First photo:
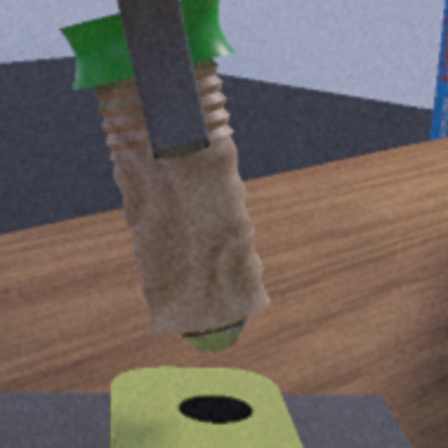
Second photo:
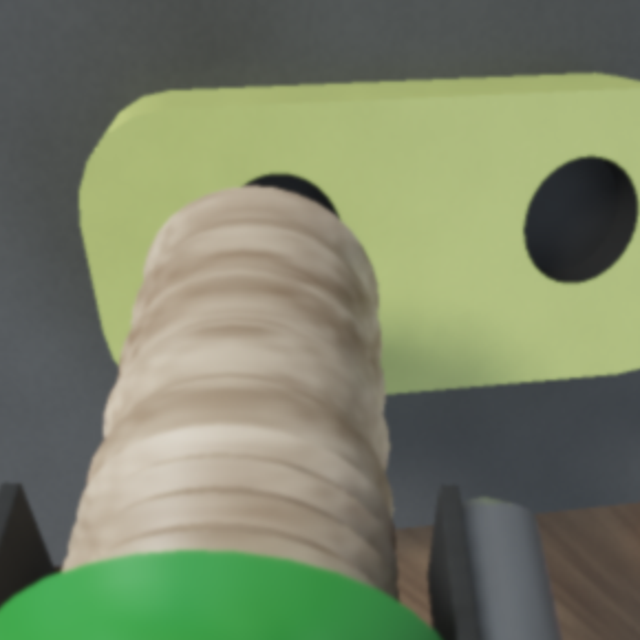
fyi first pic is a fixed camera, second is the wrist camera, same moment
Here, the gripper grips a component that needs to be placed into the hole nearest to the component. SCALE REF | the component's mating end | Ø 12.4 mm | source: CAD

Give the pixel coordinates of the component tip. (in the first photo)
(217, 347)
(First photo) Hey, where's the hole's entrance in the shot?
(215, 408)
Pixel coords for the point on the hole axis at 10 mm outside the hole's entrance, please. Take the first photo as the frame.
(218, 358)
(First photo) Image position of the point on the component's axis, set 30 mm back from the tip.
(181, 188)
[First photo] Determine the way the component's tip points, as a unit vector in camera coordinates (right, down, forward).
[0.22, 0.95, 0.22]
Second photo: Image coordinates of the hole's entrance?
(281, 241)
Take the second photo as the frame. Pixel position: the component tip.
(266, 269)
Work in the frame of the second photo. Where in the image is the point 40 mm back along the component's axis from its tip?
(238, 569)
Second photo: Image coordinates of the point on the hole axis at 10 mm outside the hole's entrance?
(289, 265)
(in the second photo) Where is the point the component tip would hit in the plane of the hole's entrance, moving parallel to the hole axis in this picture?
(259, 242)
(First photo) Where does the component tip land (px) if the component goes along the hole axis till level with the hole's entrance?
(214, 403)
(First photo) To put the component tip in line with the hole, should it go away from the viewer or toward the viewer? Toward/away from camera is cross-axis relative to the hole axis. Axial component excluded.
toward
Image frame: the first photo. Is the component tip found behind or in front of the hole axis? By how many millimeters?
behind, 2.5 mm
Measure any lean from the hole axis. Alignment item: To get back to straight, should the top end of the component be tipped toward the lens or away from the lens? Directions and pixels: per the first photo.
The top end should be tipped 6° toward the lens.
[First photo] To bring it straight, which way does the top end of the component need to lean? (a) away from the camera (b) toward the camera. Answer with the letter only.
b
